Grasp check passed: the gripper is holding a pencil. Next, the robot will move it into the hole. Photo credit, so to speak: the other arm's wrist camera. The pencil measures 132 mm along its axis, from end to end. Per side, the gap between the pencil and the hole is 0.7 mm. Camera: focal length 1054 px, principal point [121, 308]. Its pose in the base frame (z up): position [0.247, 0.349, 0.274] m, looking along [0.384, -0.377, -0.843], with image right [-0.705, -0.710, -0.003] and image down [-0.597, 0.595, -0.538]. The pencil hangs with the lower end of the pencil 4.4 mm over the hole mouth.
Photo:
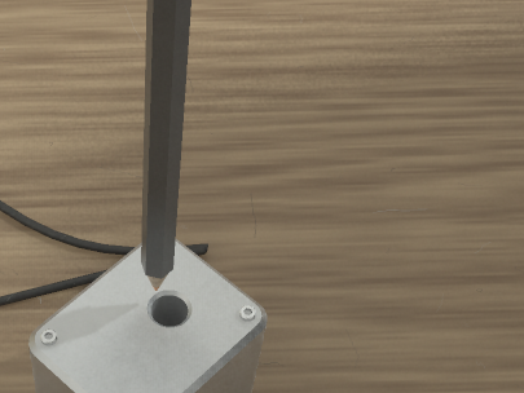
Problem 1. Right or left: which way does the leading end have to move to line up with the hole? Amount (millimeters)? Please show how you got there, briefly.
Leading end at [156, 289], hole at [169, 308]
Gap along the axis ≈ 4.4 mm
Pushed straight in, it lands at [155, 298]
Its miss has a component of 14.4 px left
Scale that way ≈ 3.83 px/mm
Offset = 14.4 / 3.83 = 3.8 mm
Answer: Right, 3.8 mm
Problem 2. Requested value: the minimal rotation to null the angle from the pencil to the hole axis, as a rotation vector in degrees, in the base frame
[0, 0, 0]
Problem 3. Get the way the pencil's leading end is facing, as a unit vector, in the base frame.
[0.00, 0.00, -1.00]
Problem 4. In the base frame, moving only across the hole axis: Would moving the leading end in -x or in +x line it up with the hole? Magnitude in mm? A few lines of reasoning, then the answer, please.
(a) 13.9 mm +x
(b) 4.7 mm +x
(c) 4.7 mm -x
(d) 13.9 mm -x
Move right ≈ 3.8 mm, along [-0.75, -0.66, 0.00]
Move away from the camera ≈ -2.8 mm, along [0.66, -0.75, 0.00]
x: 3.8 × -0.75 + -2.8 × 0.66 = -4.7 mm
Answer: c
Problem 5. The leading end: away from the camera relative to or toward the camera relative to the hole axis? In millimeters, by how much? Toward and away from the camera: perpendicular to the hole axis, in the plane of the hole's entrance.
Away, 2.8 mm
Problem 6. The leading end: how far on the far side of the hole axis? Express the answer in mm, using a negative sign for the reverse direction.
2.8
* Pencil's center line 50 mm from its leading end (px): [161, 162]
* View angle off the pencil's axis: 34 deg
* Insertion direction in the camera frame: [0.00, 0.54, 0.84]
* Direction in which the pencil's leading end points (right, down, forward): [0.00, 0.54, 0.84]
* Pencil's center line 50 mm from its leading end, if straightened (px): [161, 162]
